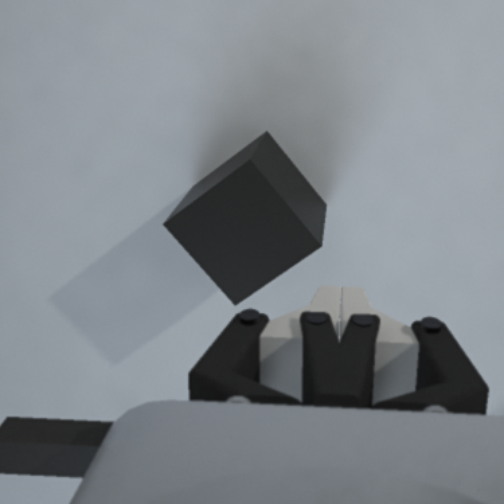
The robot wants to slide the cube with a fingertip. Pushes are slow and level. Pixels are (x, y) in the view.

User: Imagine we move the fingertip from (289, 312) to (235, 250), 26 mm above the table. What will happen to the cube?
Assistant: It slides, and turns clockwise by about 35° (seen from above).
